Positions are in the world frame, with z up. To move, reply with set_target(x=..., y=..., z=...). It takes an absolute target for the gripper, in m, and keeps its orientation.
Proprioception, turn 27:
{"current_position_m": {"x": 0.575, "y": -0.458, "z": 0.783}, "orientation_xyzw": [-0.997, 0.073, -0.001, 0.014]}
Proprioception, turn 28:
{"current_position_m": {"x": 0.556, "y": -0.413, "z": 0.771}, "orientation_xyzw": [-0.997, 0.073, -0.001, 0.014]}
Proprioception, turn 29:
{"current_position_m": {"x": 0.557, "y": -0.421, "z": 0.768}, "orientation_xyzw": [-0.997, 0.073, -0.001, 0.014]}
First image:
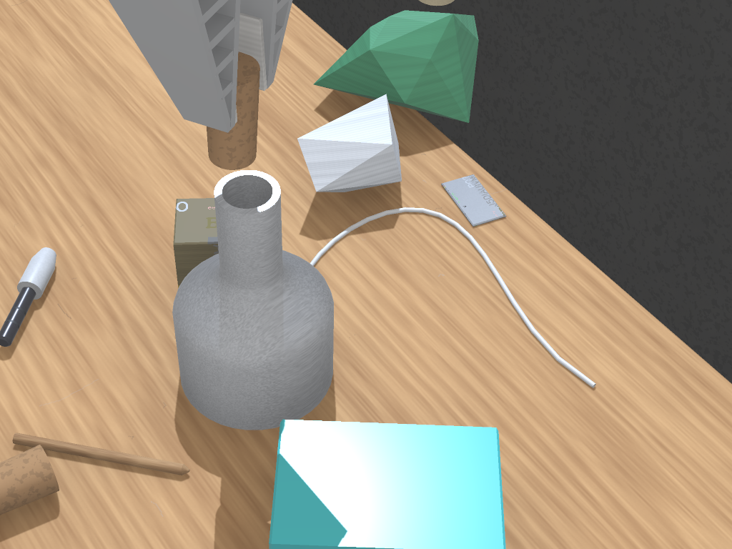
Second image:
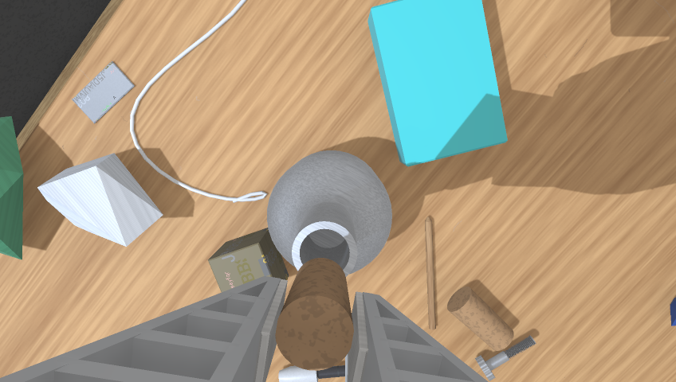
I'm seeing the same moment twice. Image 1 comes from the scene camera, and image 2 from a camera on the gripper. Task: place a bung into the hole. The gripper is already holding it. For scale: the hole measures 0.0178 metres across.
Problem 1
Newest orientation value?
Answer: [-0.997, 0.073, -0.001, 0.014]

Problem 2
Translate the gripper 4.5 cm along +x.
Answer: set_target(x=0.602, y=-0.421, z=0.768)
